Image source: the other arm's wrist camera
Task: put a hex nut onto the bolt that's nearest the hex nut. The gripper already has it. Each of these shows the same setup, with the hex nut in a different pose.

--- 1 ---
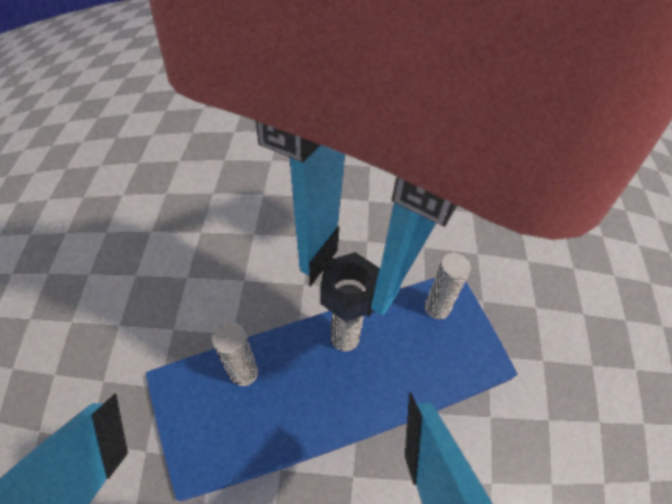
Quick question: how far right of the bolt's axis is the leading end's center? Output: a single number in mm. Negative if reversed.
-0.1
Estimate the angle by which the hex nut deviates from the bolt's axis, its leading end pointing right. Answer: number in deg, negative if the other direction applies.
+0.1

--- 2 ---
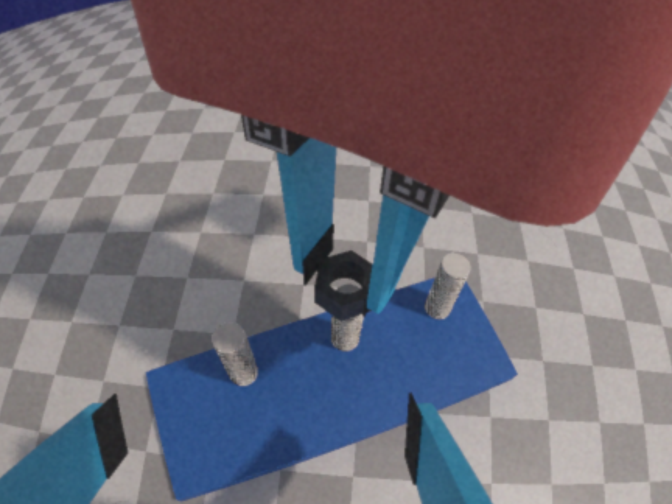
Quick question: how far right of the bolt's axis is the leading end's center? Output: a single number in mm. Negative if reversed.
-2.1
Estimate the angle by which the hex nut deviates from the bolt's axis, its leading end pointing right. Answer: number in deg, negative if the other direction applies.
0.0

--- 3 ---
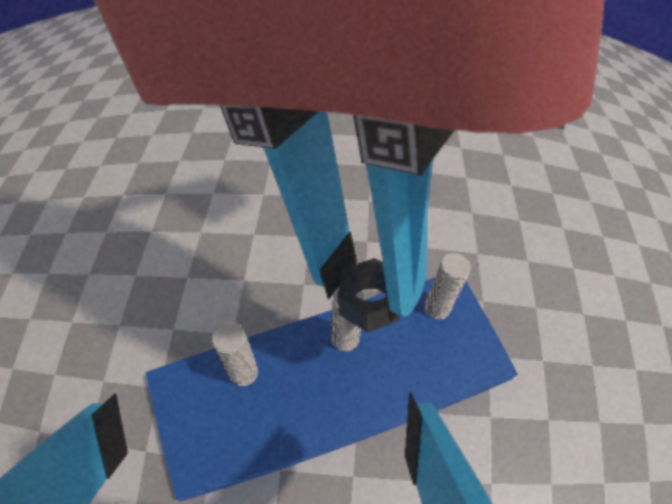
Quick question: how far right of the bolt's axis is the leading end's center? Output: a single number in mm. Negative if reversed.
+10.1
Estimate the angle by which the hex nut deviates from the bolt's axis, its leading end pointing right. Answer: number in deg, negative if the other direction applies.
+6.3

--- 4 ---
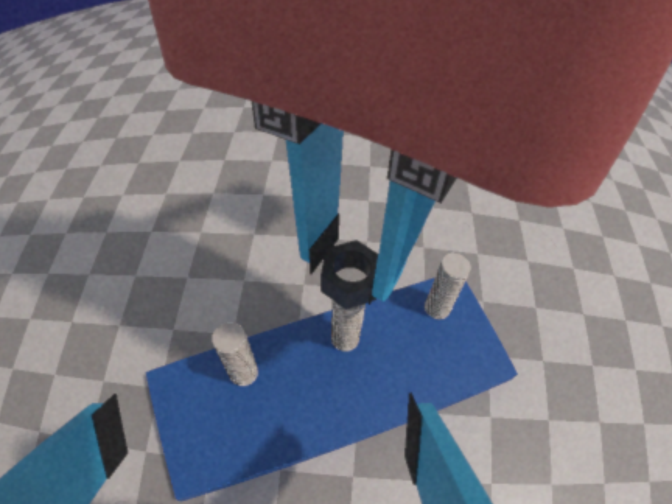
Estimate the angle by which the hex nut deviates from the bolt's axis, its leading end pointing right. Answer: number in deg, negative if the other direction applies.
0.0

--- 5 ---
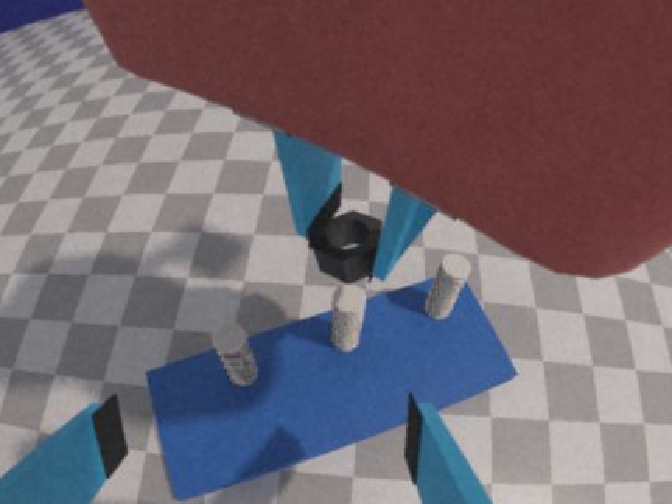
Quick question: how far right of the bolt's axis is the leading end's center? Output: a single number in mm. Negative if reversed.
+0.1
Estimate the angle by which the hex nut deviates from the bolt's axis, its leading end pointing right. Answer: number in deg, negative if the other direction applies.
+14.2

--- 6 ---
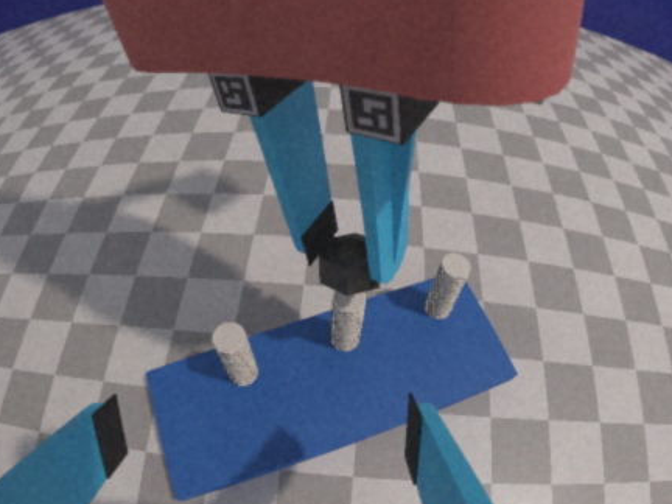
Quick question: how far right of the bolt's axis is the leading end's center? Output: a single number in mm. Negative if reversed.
0.0
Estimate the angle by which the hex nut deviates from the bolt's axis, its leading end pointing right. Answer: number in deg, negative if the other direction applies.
+4.5

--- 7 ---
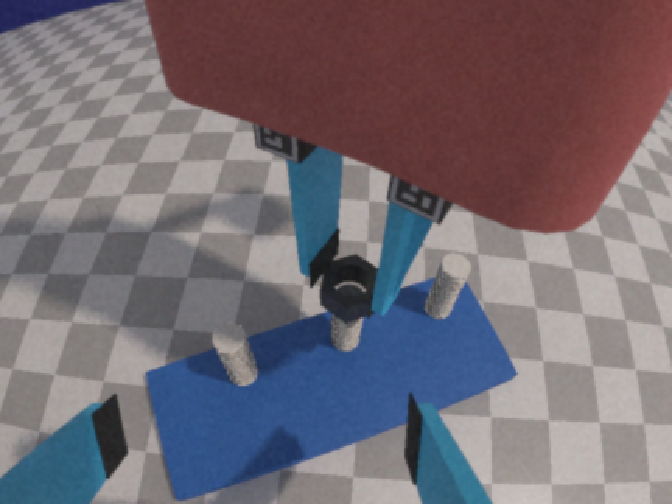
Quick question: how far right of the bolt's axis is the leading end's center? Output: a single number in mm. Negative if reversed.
+0.2
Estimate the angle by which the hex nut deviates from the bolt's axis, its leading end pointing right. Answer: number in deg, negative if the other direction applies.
+0.2
